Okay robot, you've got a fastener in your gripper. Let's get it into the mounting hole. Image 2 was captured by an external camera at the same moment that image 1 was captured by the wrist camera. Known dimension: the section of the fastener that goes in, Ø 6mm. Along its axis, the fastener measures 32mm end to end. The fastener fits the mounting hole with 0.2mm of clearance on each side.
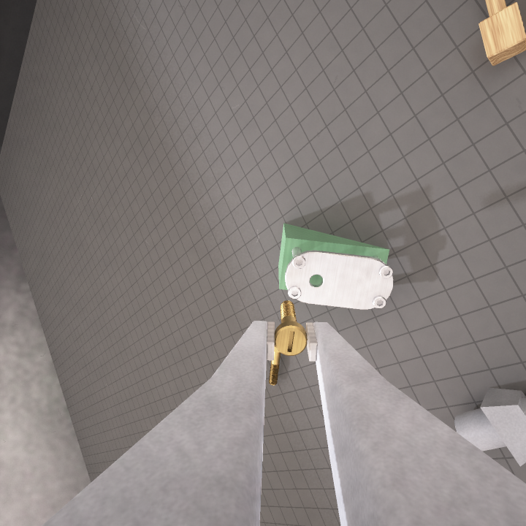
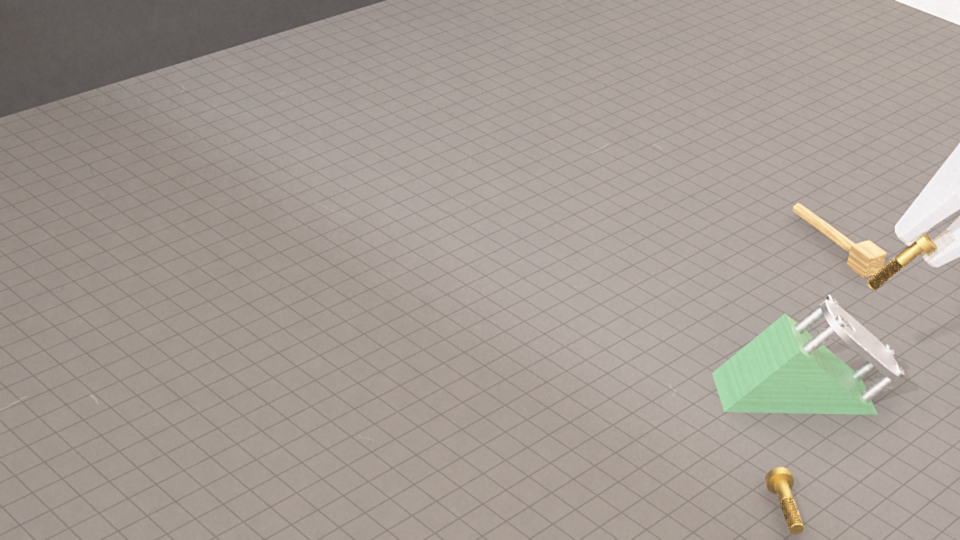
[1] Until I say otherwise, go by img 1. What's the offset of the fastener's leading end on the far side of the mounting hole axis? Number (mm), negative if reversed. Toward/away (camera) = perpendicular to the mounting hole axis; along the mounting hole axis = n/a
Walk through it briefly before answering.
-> Img 1: leading end at [287, 306], mounting hole at [316, 281]
Img 2: leading end at [870, 286], mounting hole at [850, 325]
Let g be the gap along the axis, d the offset away from img 1's camera, and s the offset to the right in img 1
s ≈ -15.2 mm
In img 1 it looks 6.5 mm out along the axis: 0.35 g + 0.93 d + 0.12 s = 6.5
In img 2 it looks 17.5 mm out along the axis: 0.98 g - 0.12 d + 0.18 s = 17.5
Solving: g = 20.8 mm, d = 1.1 mm
=> 1.1
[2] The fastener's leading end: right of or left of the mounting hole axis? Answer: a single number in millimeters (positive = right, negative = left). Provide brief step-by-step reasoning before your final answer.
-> Leading end at [287, 306], mounting hole at [316, 281]
Gap along the axis ≈ 20.8 mm
Pushed straight in, it lands at [285, 289]
Its miss has a component of 31.7 px left
Scale that way ≈ 2.08 px/mm
Offset = 31.7 / 2.08 = 15.2 mm
=> -15.2
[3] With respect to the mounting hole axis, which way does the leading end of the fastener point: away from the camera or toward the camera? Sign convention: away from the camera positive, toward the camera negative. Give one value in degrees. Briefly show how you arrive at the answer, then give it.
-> If it were straight, the fastener would be seen about 24° from end-on
It's seen about 22° from end-on
Its back end leans 24 - 22 = 2° toward the camera, so its leading end points away from the camera
=> 2
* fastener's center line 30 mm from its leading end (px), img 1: [290, 339]
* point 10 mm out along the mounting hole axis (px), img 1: [319, 288]
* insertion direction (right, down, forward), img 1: [0.04, -0.28, 0.96]
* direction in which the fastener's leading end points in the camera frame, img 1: [0.03, -0.26, 0.97]
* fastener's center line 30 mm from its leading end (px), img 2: [925, 240]
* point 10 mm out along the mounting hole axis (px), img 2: [867, 311]
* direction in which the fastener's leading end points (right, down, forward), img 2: [-0.69, 0.65, 0.34]
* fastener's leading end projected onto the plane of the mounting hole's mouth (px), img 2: [833, 316]
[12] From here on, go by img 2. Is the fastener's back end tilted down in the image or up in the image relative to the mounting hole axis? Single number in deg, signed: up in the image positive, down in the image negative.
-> 1
